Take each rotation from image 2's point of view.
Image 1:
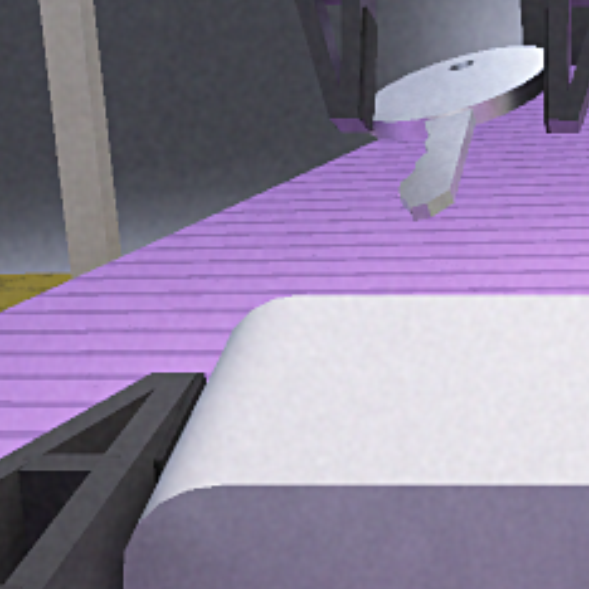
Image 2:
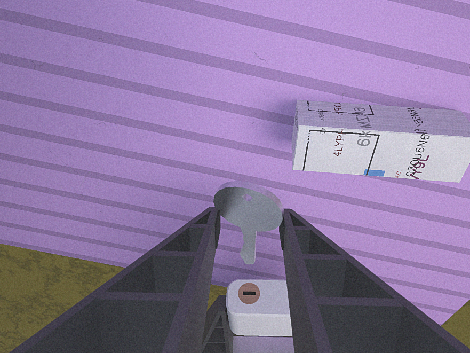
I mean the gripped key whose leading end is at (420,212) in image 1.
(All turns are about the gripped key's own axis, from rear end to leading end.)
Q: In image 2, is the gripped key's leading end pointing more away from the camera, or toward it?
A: Away
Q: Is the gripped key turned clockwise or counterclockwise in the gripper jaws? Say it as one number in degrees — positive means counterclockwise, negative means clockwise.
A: -15
